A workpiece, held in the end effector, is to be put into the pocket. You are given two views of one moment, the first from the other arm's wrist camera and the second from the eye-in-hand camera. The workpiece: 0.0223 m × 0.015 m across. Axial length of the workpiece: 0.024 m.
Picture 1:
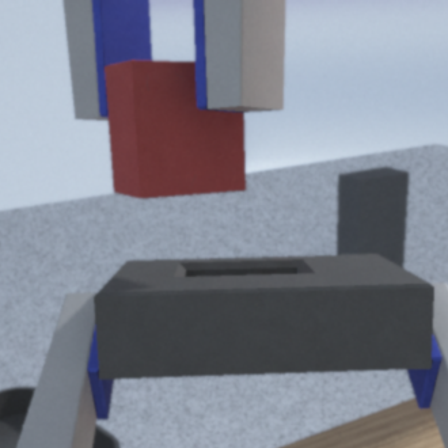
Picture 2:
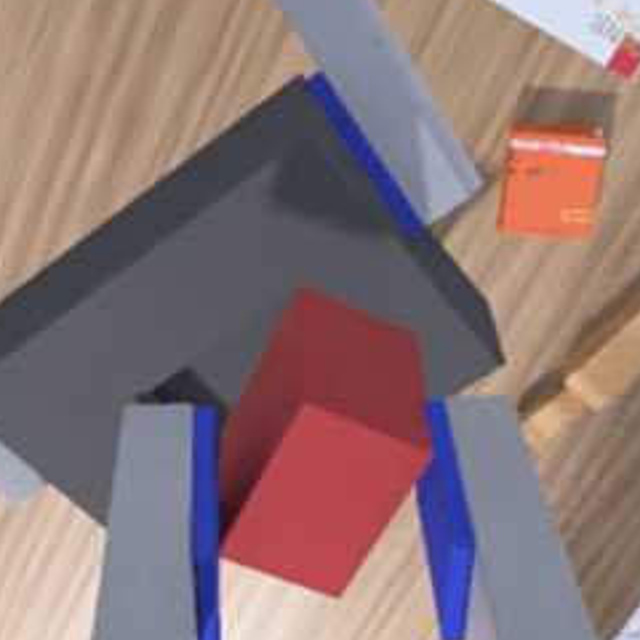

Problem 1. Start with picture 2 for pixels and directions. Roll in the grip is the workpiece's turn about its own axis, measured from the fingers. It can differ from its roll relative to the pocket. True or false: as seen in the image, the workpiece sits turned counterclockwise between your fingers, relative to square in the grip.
False
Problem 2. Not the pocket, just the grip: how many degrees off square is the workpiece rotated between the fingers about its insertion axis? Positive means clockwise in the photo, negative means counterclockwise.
26°
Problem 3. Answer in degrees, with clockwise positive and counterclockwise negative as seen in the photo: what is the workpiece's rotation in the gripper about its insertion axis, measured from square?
+26°
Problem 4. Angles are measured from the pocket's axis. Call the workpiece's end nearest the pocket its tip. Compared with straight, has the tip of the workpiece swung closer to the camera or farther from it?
farther
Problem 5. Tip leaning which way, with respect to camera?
Away from the camera.
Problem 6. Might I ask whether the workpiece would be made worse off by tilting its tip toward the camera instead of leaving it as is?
No
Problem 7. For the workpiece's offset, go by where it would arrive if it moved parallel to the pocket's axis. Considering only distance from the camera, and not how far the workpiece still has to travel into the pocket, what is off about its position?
It is too close to the camera
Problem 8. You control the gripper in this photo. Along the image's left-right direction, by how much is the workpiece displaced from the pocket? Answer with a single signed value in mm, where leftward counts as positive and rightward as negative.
-7 mm
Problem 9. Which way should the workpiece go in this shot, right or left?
It should go left.
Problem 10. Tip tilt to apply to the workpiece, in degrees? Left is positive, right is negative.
+2°
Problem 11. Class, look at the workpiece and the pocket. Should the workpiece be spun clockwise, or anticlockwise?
clockwise
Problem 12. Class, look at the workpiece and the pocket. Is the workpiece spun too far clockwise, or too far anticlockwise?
anticlockwise
